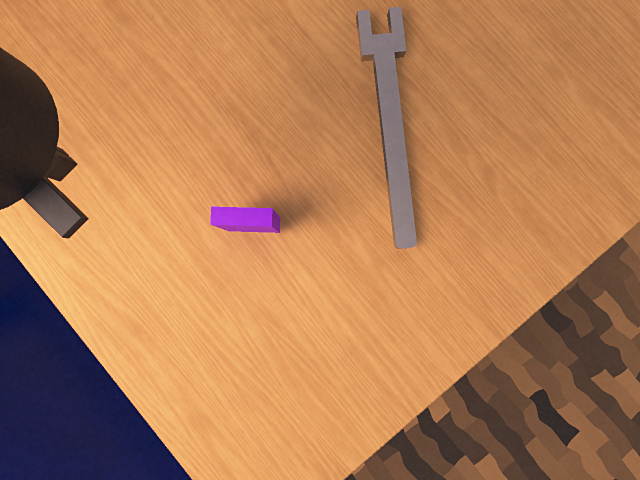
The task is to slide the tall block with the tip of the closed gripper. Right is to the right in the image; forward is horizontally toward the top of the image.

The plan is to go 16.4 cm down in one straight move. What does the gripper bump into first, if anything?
Nothing
